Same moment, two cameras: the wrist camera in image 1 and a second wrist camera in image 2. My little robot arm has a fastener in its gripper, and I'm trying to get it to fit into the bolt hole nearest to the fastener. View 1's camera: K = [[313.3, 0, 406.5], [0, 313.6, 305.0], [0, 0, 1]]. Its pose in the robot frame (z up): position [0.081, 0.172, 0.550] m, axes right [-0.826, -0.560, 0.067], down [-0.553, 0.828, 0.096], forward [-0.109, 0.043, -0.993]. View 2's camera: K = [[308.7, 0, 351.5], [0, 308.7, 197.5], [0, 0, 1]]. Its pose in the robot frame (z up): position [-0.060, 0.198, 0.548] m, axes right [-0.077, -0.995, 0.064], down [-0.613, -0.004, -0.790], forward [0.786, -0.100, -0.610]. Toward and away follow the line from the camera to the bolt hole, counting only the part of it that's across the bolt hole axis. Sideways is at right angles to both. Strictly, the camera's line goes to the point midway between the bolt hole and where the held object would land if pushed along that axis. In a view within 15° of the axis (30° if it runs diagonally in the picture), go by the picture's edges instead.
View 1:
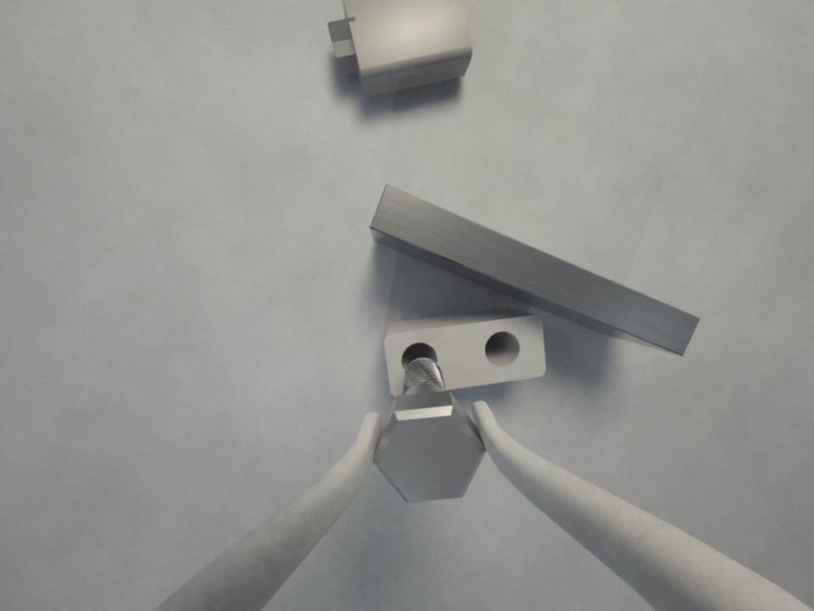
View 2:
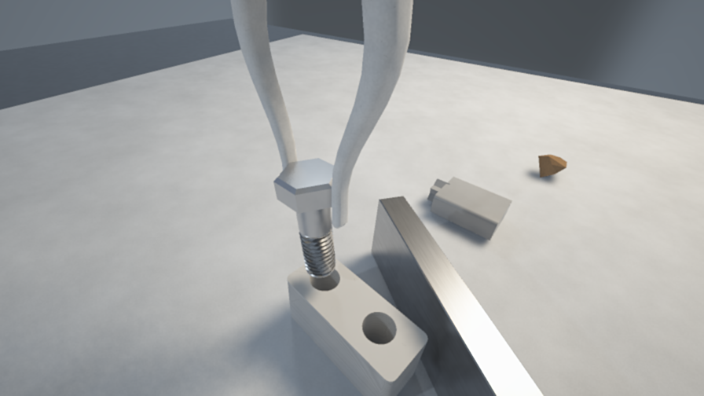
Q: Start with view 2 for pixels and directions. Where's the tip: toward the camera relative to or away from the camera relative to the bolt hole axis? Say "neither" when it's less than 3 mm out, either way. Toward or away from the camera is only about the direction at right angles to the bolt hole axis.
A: neither
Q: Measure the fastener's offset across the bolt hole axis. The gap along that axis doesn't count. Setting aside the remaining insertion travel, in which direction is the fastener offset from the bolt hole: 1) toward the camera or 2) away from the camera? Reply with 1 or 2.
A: 1
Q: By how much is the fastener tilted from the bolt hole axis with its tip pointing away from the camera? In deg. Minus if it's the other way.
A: -2.6
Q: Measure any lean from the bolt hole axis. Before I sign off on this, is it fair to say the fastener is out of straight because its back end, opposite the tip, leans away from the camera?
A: Yes
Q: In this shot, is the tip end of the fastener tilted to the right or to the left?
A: It's tilted to the right.
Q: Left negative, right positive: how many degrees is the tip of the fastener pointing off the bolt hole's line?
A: 5.4°
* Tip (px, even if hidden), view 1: (423, 374)
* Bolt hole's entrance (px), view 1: (419, 360)
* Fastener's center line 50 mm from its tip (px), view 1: (428, 444)
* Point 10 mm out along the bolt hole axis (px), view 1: (422, 366)
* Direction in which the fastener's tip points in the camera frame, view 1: [0.02, -0.15, 0.99]
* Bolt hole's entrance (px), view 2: (324, 278)
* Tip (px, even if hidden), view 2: (320, 266)
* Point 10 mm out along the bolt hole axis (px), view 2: (325, 266)
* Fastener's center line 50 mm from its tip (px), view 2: (310, 185)
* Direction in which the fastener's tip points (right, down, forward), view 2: [0.03, 0.81, 0.58]
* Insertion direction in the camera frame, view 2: [-0.06, 0.79, 0.61]
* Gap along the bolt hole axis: 12.0 mm
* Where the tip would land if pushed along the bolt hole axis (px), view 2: (320, 281)
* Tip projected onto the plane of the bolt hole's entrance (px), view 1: (420, 366)
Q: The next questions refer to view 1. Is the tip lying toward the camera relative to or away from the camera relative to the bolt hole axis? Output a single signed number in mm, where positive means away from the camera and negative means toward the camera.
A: 2.8
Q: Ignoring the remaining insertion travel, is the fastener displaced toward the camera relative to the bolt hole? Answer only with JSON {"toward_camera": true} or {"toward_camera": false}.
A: {"toward_camera": false}
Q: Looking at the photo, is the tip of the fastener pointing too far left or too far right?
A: It's pointing too far right.
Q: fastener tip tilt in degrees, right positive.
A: 5.9
